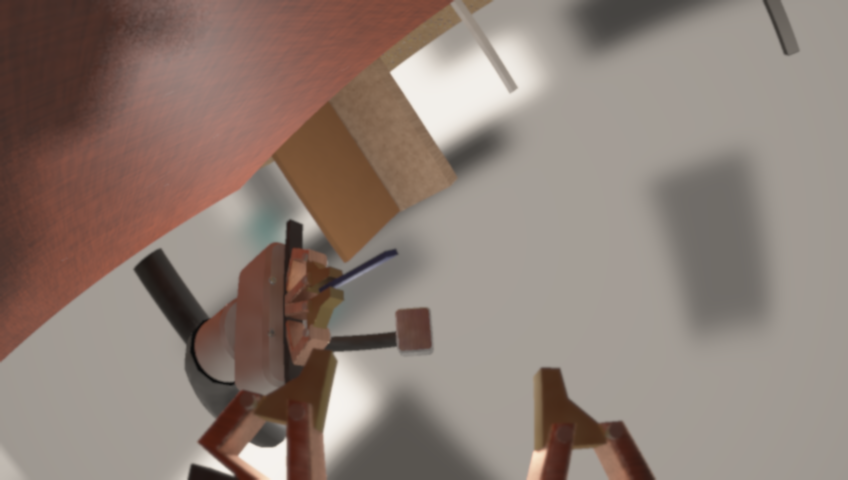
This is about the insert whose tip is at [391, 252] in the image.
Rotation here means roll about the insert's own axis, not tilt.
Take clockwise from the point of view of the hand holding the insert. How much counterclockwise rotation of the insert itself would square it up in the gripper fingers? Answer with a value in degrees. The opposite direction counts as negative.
25.8
